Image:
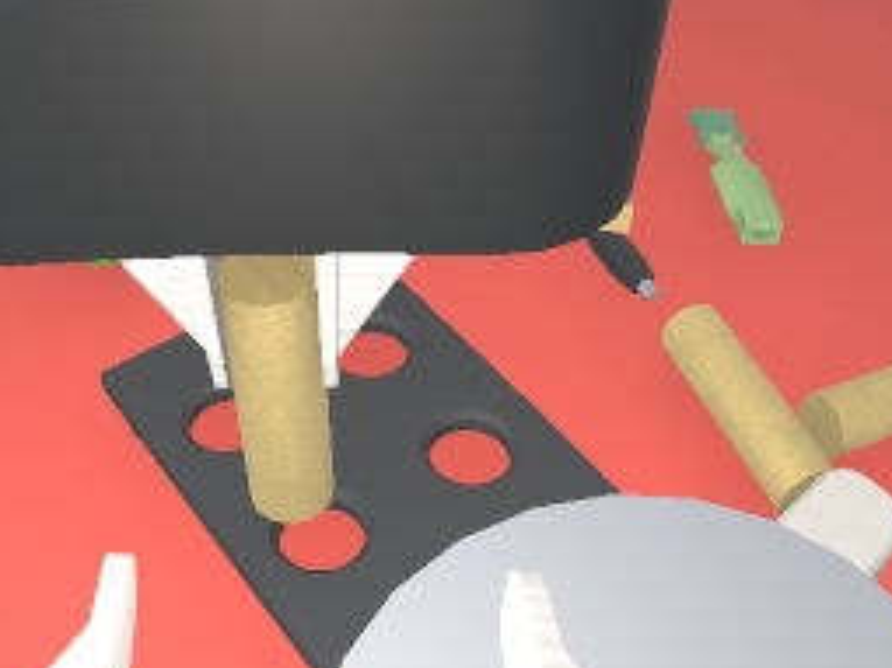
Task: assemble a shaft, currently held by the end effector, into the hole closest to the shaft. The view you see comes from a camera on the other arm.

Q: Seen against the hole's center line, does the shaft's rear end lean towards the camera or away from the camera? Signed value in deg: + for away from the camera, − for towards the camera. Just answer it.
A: 0.9
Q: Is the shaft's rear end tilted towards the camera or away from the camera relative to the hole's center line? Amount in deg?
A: Away, 0.9°
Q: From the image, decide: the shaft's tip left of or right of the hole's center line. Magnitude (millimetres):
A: Left, 5.6 mm
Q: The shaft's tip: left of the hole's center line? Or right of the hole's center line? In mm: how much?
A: Left, 5.6 mm
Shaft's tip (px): (292, 489)
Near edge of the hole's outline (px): (325, 565)
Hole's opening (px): (321, 528)
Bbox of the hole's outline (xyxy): [277, 493, 365, 565]
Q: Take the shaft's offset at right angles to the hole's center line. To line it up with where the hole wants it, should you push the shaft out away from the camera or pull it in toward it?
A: Pull in
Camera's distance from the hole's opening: 25.5 cm
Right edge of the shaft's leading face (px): (333, 485)
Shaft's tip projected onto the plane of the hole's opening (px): (294, 510)
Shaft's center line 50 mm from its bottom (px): (273, 328)
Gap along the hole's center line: 7.9 mm
